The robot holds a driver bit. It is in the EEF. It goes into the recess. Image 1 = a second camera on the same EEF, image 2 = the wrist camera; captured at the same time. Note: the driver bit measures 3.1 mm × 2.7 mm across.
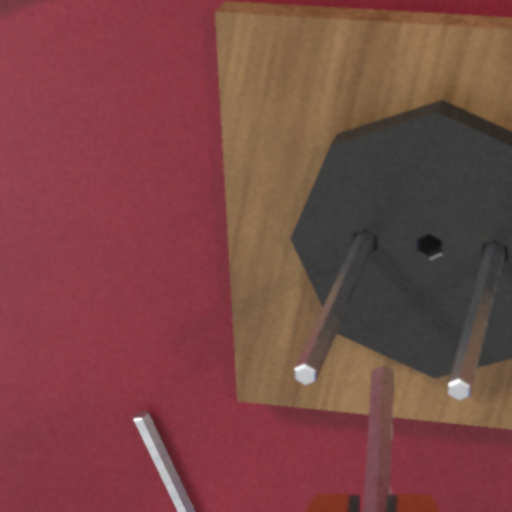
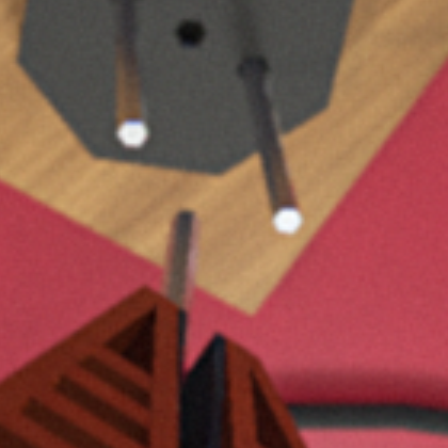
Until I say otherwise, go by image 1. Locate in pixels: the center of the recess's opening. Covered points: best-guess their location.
(429, 247)

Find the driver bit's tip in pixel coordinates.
(382, 375)

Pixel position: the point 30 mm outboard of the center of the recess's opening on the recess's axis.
(391, 355)

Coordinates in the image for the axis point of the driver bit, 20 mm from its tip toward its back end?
(377, 487)

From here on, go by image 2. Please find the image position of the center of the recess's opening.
(190, 33)

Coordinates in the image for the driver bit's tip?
(185, 221)

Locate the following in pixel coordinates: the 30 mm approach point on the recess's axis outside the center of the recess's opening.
(207, 148)

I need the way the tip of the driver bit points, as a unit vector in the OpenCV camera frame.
[0.05, -0.15, 0.99]

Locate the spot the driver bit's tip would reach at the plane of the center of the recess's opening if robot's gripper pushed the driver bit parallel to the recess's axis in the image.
(167, 52)

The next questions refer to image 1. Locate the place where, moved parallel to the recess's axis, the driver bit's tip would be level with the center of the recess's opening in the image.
(436, 224)

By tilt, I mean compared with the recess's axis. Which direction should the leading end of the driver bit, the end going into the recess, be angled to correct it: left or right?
right

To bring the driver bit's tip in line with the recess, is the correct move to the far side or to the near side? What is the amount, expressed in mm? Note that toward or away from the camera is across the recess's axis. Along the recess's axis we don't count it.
Far side, 3.9 mm

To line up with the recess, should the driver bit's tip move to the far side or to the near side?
Far side

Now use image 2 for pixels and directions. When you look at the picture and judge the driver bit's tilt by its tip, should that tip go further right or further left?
The tip should go further left.
